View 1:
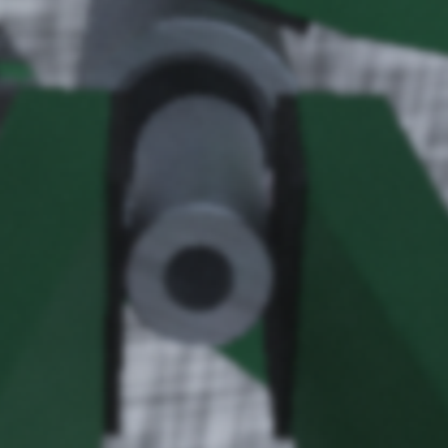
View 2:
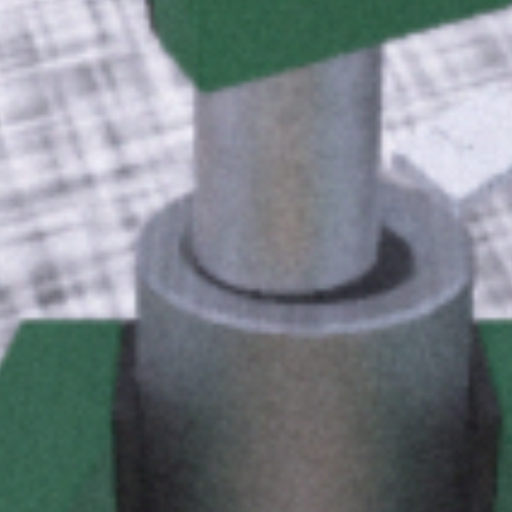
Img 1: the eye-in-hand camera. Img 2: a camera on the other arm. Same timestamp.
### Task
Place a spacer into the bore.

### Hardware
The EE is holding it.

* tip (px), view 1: (199, 157)
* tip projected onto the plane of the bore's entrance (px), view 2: (286, 254)

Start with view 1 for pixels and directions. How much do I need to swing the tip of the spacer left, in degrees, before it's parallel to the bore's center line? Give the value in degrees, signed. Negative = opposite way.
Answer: 1
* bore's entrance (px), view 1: (187, 138)
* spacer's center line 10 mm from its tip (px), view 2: (287, 91)
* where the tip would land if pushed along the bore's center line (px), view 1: (199, 156)
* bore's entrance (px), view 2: (305, 242)
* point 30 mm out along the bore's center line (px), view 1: (195, 257)
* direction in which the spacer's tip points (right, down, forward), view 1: [0.07, -0.33, 0.94]
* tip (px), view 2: (286, 250)

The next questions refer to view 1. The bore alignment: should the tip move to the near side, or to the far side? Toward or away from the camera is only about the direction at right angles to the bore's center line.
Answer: near side

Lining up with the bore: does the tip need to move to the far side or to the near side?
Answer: near side
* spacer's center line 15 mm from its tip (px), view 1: (198, 212)

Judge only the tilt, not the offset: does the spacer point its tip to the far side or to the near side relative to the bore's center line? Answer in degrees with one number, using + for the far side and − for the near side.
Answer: 0
